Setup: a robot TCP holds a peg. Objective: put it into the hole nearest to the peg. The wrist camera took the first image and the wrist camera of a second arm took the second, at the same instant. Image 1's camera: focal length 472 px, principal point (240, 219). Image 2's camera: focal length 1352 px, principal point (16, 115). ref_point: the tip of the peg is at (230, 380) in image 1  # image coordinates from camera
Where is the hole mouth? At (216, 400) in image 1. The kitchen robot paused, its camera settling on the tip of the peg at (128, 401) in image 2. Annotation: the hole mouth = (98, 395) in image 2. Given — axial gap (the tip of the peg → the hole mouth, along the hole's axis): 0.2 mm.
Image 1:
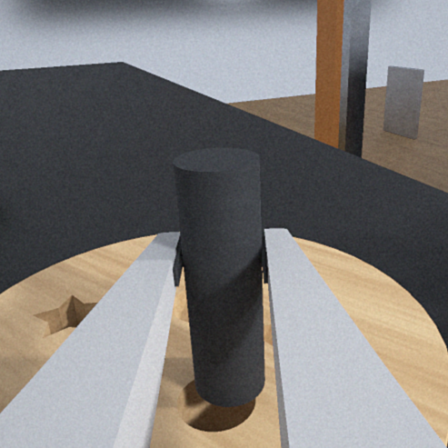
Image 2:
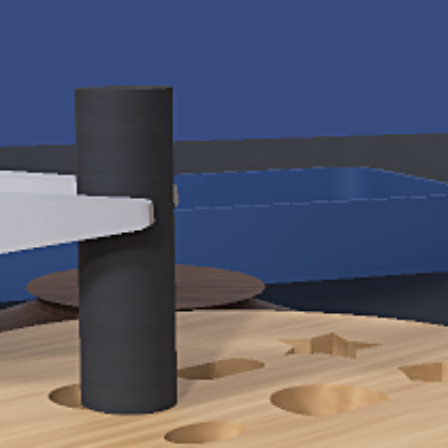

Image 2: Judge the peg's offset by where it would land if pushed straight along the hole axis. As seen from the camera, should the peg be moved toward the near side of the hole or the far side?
far
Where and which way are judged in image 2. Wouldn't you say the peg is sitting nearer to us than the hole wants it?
Yes
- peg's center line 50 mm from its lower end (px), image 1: (219, 208)
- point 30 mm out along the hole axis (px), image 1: (208, 300)
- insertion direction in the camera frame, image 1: [0.04, 0.92, 0.39]
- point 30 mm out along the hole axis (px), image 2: (95, 247)
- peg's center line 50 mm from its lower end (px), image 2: (124, 148)
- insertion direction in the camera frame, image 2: [0.02, 1.00, 0.06]
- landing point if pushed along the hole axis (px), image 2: (128, 402)
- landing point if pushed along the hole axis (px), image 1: (230, 380)
